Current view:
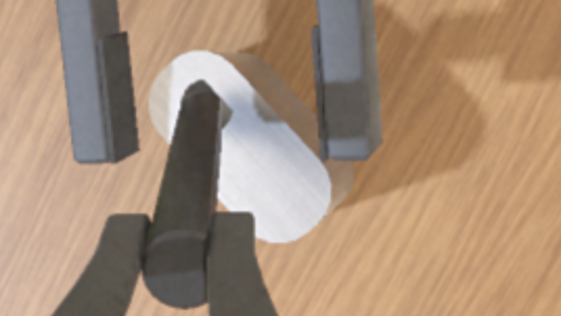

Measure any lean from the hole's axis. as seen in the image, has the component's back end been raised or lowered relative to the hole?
it's been lowered.
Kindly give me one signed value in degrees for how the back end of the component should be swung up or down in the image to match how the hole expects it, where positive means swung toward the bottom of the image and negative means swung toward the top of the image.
-11.1°
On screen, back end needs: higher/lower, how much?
Higher, 11.1°
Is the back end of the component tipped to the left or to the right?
right
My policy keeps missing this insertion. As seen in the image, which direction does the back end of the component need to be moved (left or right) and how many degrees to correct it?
Left, 11.9 degrees
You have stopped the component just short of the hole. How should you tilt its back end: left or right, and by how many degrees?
Left, 11.9°
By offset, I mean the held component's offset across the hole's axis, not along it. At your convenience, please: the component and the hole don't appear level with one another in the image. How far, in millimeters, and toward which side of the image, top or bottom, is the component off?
Toward the bottom, 2.3 mm
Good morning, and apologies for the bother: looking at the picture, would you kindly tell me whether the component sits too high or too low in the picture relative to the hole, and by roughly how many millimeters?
Too low, by 2.3 mm
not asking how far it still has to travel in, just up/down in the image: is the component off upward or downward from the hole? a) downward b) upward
a
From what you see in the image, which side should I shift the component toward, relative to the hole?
The left
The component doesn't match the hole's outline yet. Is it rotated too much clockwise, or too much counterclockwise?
It's rotated too much clockwise.
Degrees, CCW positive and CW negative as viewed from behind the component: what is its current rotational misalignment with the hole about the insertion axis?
-43.3°
